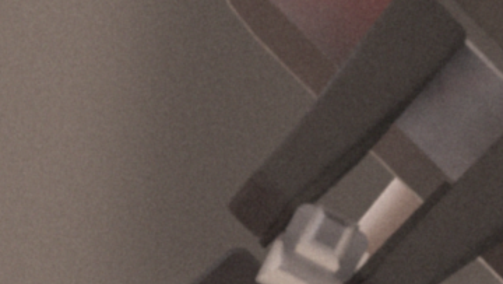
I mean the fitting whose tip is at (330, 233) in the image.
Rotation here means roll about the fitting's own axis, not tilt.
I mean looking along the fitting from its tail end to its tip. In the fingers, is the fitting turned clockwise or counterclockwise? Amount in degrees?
16.8° clockwise
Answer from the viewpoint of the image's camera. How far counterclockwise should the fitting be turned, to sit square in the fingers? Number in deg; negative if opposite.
-16.8
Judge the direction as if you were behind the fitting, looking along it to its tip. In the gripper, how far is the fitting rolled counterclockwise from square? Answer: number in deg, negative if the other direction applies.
-16.8
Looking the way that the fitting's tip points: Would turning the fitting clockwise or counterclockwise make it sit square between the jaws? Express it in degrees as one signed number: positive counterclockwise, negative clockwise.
16.8
